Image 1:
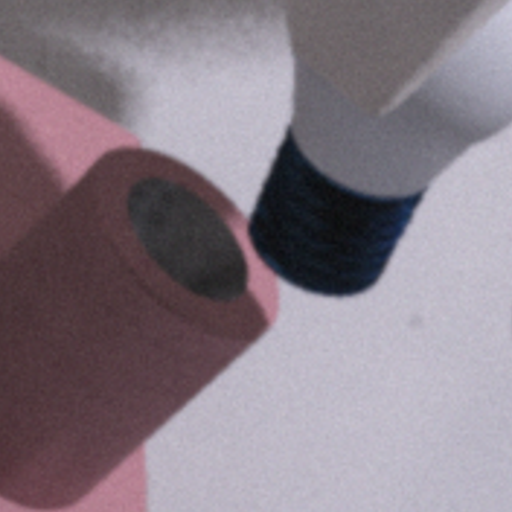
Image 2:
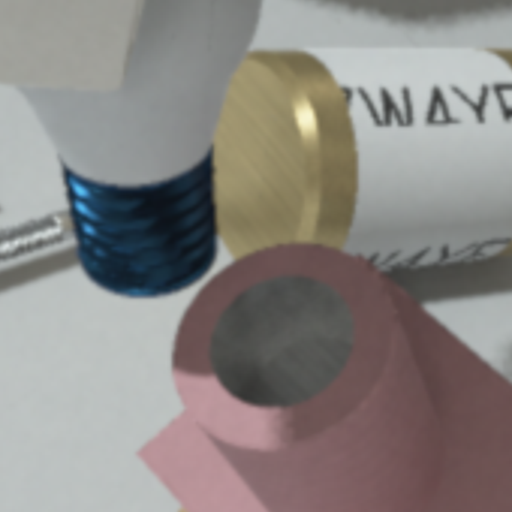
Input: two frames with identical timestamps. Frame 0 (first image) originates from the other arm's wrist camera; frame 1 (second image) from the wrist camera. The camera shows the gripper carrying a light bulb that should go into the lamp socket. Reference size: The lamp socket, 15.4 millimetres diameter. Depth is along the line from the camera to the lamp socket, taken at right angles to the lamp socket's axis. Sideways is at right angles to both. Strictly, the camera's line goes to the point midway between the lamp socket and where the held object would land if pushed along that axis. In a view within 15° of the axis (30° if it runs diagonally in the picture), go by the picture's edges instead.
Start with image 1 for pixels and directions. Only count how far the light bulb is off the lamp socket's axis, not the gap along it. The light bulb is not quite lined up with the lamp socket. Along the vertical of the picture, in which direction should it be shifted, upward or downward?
Upward
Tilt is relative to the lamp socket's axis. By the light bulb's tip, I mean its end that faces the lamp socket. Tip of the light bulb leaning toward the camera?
No
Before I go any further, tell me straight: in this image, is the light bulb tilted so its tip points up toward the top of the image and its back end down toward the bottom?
No
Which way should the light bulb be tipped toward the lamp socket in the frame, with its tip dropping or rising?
rising
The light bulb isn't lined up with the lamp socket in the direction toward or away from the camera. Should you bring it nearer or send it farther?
Farther
